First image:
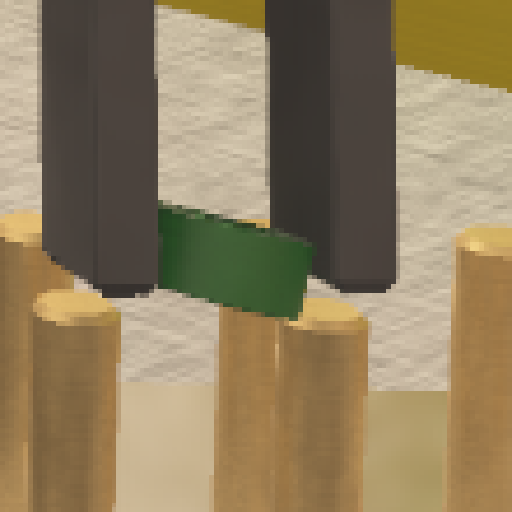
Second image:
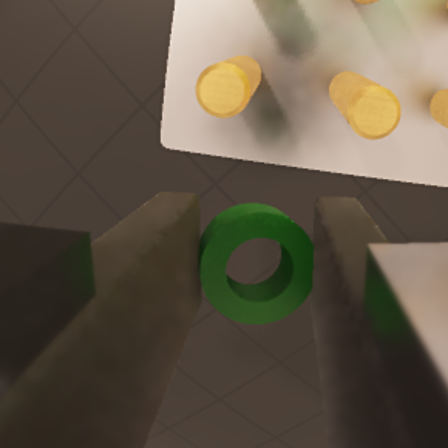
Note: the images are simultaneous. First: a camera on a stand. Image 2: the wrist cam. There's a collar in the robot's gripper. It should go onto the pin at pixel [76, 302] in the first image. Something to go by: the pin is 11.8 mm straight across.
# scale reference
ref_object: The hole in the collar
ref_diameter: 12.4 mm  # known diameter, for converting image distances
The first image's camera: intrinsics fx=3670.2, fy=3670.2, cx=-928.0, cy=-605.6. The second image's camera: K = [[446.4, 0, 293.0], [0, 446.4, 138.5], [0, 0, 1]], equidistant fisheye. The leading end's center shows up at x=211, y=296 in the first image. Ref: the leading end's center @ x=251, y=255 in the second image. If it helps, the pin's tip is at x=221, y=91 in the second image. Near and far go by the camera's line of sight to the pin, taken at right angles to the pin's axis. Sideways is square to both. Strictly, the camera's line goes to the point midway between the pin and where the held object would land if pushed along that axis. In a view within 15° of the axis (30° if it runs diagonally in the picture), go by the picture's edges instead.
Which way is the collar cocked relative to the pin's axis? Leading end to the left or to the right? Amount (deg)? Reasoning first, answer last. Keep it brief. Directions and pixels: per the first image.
Leading end at x=211, y=296
10 mm back along its center line: x=227, y=218
If it were straight, that would be at x=213, y=219
The difference has a component of 14.0 px to the right
At about 8.34 px/mm, that's 14.0 / 8.34 = 1.7 mm
Its tail end leans asin(1.7 / 10) = 10° that way, so its leading end points to the left
Answer: Left, 10°

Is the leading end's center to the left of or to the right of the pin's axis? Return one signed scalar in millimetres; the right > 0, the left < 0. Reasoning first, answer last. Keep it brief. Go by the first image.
Leading end at x=211, y=296, pin at x=76, y=302
Gap along the axis ≈ 11.9 mm
Pushed straight on, it lands at x=208, y=387
Its miss has a component of 134.7 px to the right
Scale that way ≈ 8.0 px/mm
Offset = 134.7 / 8.0 = 16.8 mm
Answer: 16.8

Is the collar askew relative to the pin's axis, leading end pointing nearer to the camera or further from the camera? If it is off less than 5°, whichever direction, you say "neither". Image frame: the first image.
Nearer

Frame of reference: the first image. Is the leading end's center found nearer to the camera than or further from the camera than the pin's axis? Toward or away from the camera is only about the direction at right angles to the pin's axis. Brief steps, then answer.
Leading end at x=211, y=296, pin at x=76, y=302
Gap along the axis ≈ 11.9 mm
Pushed straight on, it lands at x=208, y=387
Its miss has a component of 72.1 px nearer to the camera
Scale that way ≈ 2.65 px/mm
Offset = 72.1 / 2.65 = 27.2 mm
Answer: Nearer
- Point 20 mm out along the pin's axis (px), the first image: x=80, y=157
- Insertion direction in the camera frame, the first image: [0.00, 0.99, 0.11]
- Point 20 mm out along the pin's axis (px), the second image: x=204, y=105
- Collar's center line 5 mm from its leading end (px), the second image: x=255, y=263
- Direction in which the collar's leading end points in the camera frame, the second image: [-0.26, -0.04, 0.96]
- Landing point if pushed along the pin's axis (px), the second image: x=254, y=230
